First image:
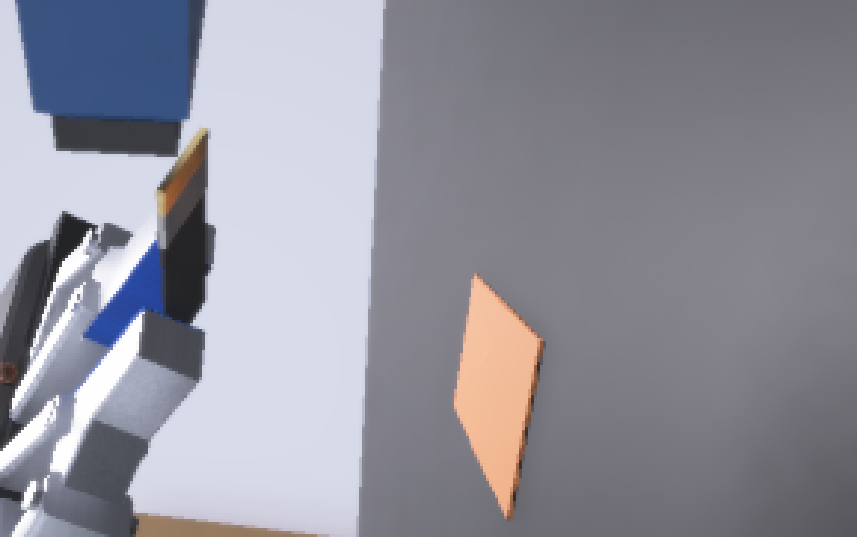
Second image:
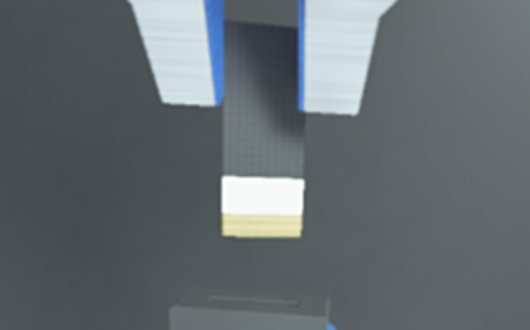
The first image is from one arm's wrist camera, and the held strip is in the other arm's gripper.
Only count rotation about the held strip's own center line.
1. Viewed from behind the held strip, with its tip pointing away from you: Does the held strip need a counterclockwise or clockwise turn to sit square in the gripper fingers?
clockwise
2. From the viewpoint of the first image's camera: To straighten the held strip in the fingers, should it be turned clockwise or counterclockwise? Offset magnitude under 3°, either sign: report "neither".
counterclockwise
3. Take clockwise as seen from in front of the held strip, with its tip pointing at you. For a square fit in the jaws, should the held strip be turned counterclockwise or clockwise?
counterclockwise
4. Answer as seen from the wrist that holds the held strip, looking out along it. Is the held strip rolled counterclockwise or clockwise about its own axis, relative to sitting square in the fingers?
counterclockwise
